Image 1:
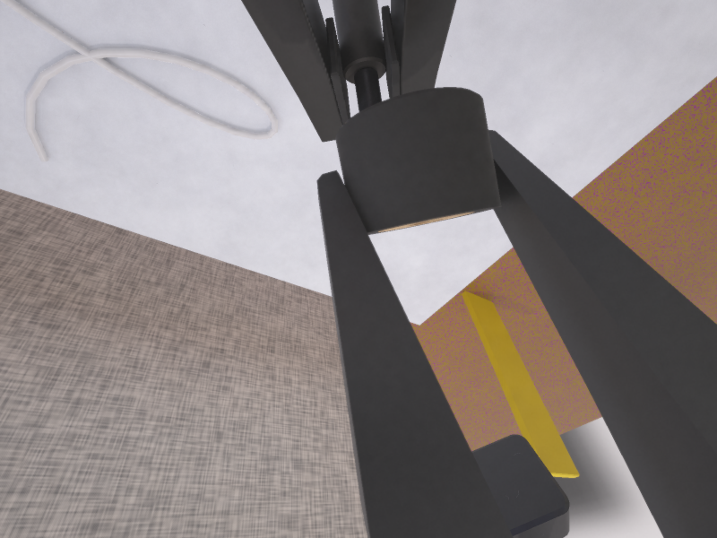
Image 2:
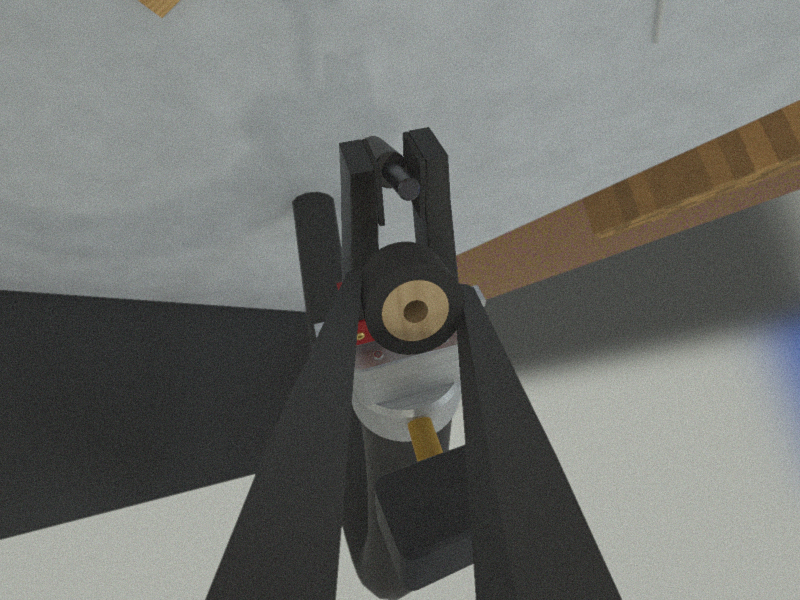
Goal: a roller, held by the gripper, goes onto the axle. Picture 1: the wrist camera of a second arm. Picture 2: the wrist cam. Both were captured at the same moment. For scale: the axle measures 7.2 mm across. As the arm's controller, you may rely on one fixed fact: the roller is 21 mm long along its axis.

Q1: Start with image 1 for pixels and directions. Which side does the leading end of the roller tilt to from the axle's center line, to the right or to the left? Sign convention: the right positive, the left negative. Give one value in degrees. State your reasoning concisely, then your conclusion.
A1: Leading end at (406, 121)
20 mm back along its center line: (423, 217)
If it were straight, that would be at (420, 216)
The difference has a component of 3.9 px to the right
At about 4.88 px/mm, that's 3.9 / 4.88 = 0.8 mm
Its tail end leans asin(0.8 / 20) = 2° that way, so its leading end points to the left
Answer: -2
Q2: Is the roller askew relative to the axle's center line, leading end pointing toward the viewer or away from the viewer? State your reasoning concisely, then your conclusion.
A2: If it were straight, the roller would be seen about 68° from end-on
It's seen about 73° from end-on
Its tail end leans 73 - 68 = 5° away from the viewer, so its leading end points toward the viewer
Answer: toward
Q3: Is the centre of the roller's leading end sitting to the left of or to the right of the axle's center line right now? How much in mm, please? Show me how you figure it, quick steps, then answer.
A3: Leading end at (406, 121), axle at (378, 160)
Gap along the axis ≈ 2.5 mm
Pushed straight on, it lands at (404, 109)
Its miss has a component of 32.2 px to the right
Scale that way ≈ 4.01 px/mm
Offset = 32.2 / 4.01 = 8.0 mm
Answer: 8.0 mm right
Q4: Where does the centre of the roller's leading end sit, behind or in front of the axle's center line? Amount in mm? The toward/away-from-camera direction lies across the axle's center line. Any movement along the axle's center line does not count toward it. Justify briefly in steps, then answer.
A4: Image 1: leading end at (406, 121), axle at (378, 160)
Image 2: leading end at (402, 283), axle at (409, 190)
Let g be the gap along the axis, d the offset away from image 1's camera, and s the offset to the right in image 1
s ≈ 8.0 mm
In image 1 it looks -6.7 mm out along the axis: 0.95 g + 0.3 d - 0.01 s = -6.7
In image 2 it looks 20.1 mm out along the axis: 0.36 g - 0.78 d - 0.52 s = 20.1
Solving: g = 2.5 mm, d = -30.0 mm
Answer: 30.0 mm in front
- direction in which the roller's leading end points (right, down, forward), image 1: [-0.20, -0.98, -0.06]
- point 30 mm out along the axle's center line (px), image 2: (440, 222)
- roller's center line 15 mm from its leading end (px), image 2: (411, 302)
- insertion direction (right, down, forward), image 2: [-0.23, -0.49, 0.84]
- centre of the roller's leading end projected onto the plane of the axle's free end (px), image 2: (400, 279)
